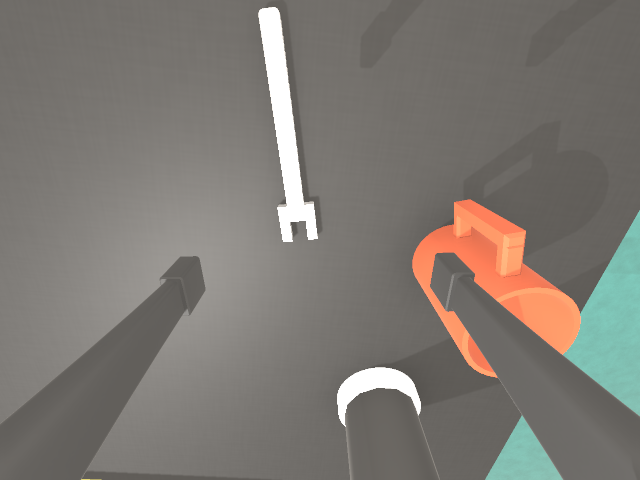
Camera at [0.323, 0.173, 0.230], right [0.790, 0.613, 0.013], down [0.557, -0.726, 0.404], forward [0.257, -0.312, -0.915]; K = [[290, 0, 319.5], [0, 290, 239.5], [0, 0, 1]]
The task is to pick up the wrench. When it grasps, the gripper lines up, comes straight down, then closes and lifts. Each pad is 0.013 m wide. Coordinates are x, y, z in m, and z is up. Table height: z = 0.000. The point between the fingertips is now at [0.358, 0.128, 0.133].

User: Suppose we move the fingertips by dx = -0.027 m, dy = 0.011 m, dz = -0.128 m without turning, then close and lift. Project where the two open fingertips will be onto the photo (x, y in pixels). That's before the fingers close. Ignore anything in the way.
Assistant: [238, 158] and [355, 156]

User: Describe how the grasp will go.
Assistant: It's held firmly, and lifts cleanly.
